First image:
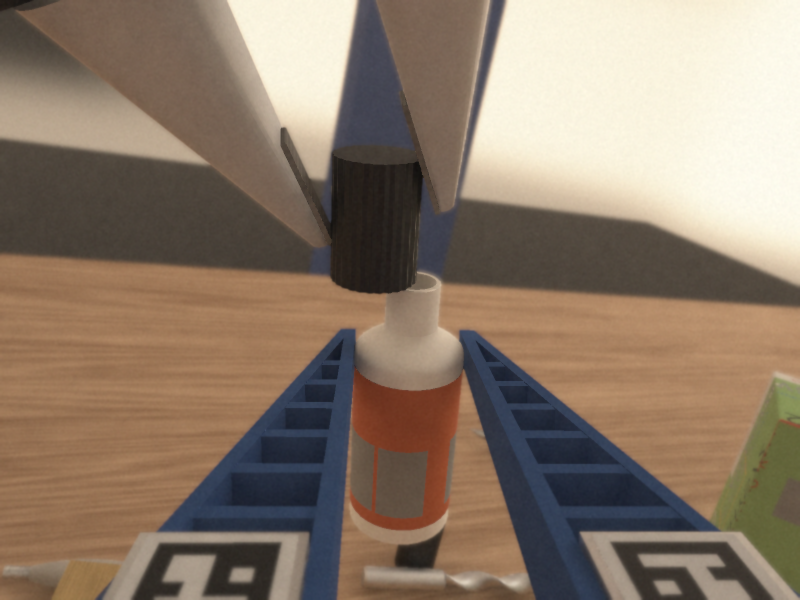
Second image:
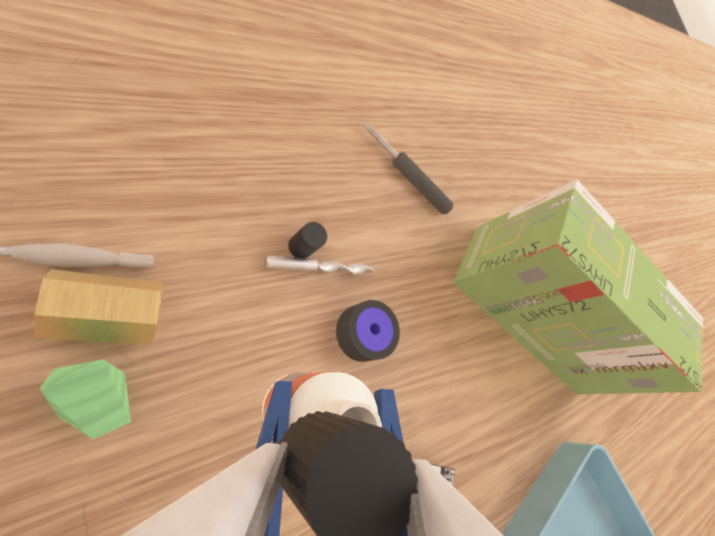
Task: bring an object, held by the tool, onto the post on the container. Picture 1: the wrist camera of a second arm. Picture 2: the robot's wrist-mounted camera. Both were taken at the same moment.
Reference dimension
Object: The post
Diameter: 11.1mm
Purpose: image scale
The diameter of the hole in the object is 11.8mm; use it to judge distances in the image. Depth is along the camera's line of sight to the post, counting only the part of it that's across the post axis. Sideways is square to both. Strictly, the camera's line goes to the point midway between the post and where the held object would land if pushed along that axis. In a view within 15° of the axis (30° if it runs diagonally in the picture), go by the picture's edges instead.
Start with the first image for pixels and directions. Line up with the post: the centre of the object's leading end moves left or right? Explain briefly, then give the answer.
Leading end at (373, 277), post at (414, 281)
Gap along the axis ≈ 2.5 mm
Pushed straight on, it lands at (372, 288)
Its miss has a component of 40.8 px left
Scale that way ≈ 5.05 px/mm
Offset = 40.8 / 5.05 = 8.1 mm
Answer: Right

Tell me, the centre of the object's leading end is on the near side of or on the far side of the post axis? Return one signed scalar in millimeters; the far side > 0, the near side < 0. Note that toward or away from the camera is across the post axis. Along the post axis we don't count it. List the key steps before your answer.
The first image: leading end at (373, 277), post at (414, 281)
The second image: leading end at (319, 457), post at (357, 429)
Let g be the gap along the axis, d the offset away from the first image's camera, and s the offset to the right in the first image
s ≈ -8.1 mm
In the first image it looks 0.2 mm out along the axis: 0.93 g + 0.37 d + 0.01 s = 0.2
In the second image it looks 6.9 mm across the axis (down is positive): -0.98 d - 0.21 s = 6.9
Solving: g = 2.4 mm, d = -5.3 mm
Answer: -5.3
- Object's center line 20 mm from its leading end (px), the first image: (377, 175)
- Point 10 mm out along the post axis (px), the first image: (417, 233)
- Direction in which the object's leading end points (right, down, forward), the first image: [-0.05, 0.91, 0.40]
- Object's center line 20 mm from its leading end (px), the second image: (355, 482)
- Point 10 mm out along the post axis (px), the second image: (376, 436)
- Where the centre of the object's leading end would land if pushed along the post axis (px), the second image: (315, 454)

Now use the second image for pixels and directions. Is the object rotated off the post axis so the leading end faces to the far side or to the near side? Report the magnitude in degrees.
0 degrees
